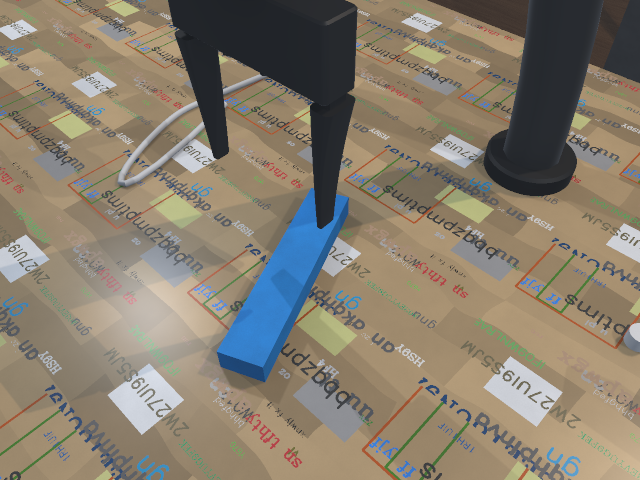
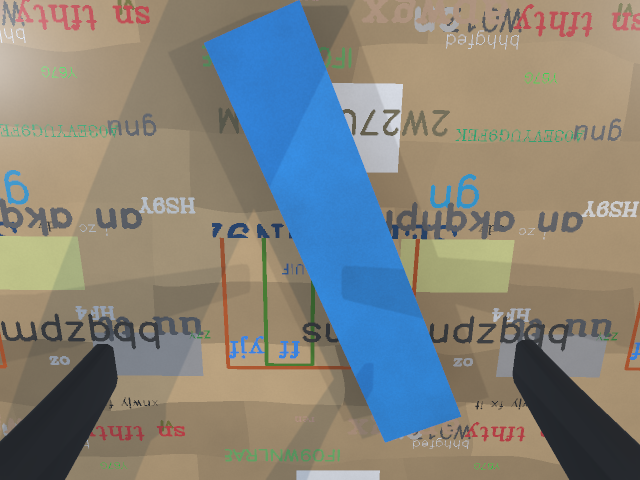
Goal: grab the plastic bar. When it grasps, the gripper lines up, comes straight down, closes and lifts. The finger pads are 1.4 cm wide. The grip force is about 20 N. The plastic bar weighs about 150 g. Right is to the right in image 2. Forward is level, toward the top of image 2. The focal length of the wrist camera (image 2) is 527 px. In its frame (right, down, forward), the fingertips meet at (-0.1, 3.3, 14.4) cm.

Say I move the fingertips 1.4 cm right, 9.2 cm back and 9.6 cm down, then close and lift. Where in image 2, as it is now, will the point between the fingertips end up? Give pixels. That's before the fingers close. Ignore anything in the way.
(342, 419)

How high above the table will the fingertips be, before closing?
0.9 cm

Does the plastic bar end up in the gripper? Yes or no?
No

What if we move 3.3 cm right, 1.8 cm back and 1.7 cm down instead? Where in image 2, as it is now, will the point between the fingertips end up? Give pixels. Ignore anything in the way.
(419, 382)

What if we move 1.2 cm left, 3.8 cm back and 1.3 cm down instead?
(277, 442)

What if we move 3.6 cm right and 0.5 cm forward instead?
(449, 345)

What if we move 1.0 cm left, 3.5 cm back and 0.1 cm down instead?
(283, 464)

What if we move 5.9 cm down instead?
(315, 277)

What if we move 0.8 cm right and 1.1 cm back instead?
(344, 394)

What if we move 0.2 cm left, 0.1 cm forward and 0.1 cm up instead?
(307, 359)
